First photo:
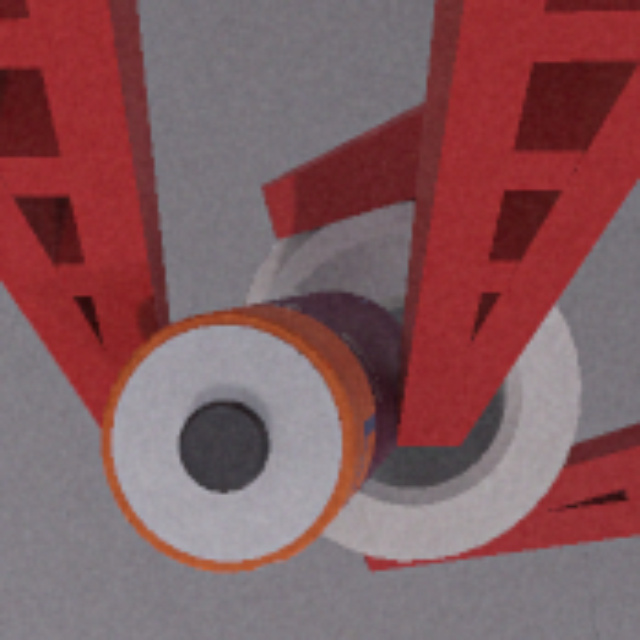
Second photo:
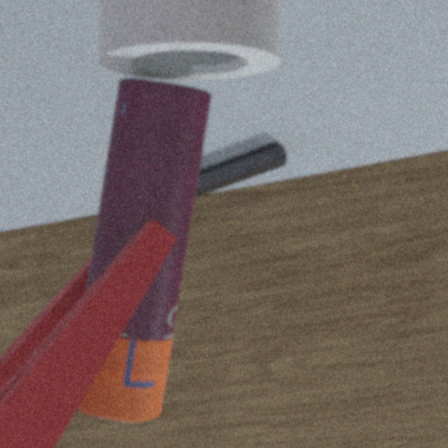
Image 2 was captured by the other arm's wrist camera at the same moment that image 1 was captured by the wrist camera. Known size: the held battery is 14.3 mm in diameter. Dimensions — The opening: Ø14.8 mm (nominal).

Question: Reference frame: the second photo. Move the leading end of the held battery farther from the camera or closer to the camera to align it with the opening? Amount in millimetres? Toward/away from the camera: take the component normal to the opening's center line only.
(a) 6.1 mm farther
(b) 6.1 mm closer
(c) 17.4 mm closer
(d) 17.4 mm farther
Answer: b

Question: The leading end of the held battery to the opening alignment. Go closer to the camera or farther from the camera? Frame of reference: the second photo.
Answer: Closer

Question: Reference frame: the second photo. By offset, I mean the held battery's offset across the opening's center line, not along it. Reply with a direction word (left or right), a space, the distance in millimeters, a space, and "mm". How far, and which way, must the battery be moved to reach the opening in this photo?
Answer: right 3.5 mm

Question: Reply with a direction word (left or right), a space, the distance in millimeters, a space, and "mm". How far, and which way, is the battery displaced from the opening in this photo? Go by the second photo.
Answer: left 3.5 mm

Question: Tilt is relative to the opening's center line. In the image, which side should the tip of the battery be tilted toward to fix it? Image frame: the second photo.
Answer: Left

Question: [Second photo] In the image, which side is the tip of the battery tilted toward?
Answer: Right

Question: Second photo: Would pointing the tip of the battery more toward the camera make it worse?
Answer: Yes

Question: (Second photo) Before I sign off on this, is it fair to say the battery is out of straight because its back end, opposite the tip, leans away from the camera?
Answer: Yes

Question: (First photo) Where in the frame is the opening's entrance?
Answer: [415, 401]

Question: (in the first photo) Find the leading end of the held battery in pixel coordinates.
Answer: [330, 384]

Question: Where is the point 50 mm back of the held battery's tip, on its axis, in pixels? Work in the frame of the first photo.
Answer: [226, 445]

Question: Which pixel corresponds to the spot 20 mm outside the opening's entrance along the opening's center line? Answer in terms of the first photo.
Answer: [432, 457]

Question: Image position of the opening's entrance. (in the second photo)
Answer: [189, 63]

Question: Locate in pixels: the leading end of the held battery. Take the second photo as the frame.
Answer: [165, 85]

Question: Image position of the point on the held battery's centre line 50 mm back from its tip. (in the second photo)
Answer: [114, 407]

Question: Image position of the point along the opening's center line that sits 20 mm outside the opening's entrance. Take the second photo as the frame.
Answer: [189, 200]

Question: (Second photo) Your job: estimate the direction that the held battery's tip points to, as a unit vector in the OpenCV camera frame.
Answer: [0.16, -0.99, -0.02]

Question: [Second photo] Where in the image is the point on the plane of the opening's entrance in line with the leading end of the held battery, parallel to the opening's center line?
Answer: [166, 71]

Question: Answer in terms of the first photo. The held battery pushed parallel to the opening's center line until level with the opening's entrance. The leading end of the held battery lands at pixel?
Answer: [330, 379]

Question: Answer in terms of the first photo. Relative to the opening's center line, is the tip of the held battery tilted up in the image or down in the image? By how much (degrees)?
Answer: Down, 7°

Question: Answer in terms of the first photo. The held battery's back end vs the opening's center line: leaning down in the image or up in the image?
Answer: Up
